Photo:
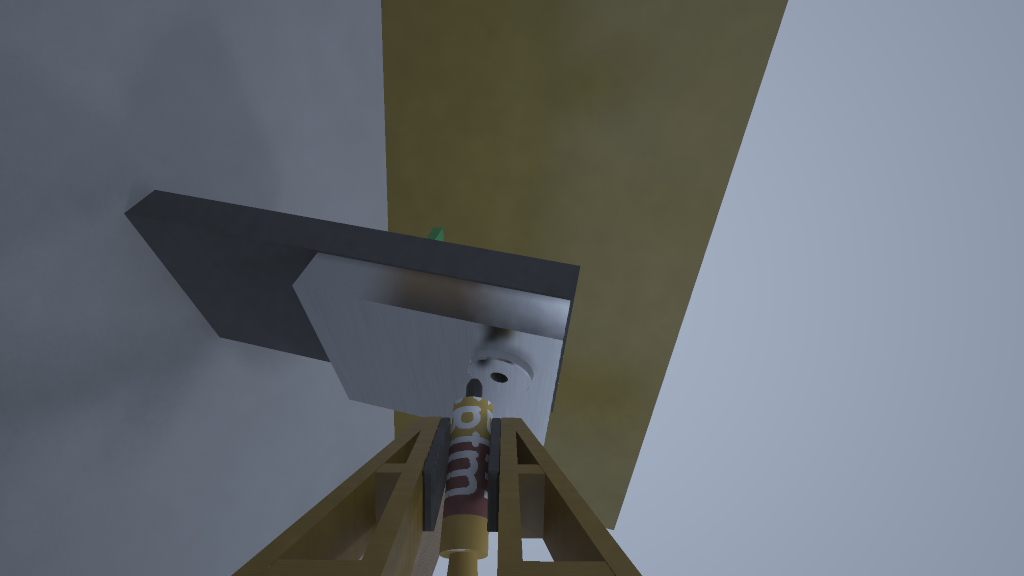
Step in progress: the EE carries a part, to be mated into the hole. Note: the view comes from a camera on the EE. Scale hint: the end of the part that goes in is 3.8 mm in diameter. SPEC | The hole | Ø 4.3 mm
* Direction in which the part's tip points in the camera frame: [0.00, -0.74, 0.67]
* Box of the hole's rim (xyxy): [490, 372, 507, 382]
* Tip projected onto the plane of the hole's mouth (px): [477, 372]
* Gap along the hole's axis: 2.3 mm
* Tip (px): [474, 381]
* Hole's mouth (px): [499, 377]
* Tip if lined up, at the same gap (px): [496, 386]
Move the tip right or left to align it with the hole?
Right
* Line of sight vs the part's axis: 60°
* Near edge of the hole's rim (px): [500, 373]
